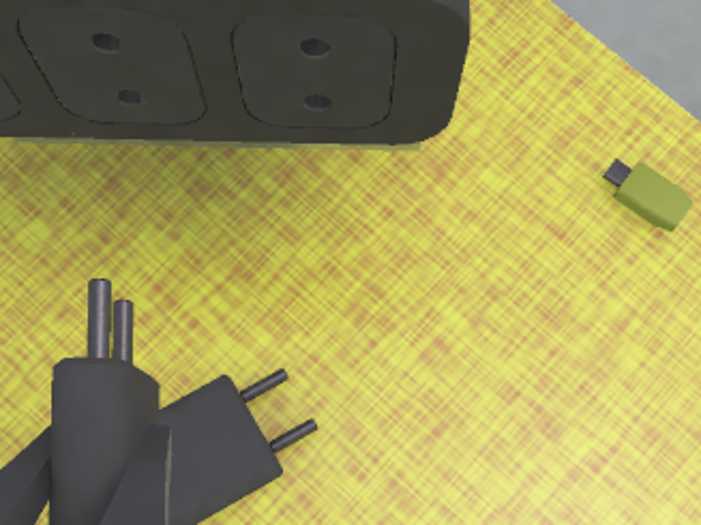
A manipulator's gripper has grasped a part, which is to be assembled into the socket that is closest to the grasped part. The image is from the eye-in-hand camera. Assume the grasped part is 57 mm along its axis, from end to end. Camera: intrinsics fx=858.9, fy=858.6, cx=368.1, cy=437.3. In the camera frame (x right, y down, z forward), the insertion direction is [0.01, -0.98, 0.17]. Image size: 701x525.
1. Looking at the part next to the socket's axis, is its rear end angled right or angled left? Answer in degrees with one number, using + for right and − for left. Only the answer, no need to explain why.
+2
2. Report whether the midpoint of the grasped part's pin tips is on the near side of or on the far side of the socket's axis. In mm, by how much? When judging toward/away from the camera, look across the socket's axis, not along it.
far side, 7.3 mm
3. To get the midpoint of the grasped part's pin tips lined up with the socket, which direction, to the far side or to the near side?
near side
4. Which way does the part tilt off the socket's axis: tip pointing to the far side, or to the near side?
near side
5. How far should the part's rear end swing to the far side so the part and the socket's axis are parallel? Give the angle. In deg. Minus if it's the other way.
-6
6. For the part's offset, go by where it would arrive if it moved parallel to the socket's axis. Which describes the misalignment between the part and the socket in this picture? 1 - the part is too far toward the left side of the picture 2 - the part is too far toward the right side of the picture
2
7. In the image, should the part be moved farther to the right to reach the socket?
No
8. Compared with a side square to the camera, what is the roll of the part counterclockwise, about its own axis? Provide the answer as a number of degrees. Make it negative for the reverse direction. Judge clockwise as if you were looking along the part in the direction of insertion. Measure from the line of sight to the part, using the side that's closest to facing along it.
+14
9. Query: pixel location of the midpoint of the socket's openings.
[118, 72]
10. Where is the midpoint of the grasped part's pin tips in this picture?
[112, 291]
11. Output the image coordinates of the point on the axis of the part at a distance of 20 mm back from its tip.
[110, 388]
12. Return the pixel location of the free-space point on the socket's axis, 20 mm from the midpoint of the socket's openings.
[113, 163]
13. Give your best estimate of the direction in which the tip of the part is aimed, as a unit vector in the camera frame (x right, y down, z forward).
[0.00, -1.00, 0.06]
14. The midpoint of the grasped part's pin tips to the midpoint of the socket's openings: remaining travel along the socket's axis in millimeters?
44.3 mm
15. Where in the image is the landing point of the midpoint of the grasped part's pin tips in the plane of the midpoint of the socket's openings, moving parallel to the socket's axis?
[124, 93]
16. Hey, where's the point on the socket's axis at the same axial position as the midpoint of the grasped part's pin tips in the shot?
[105, 278]
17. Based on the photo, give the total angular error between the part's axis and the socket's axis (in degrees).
7°
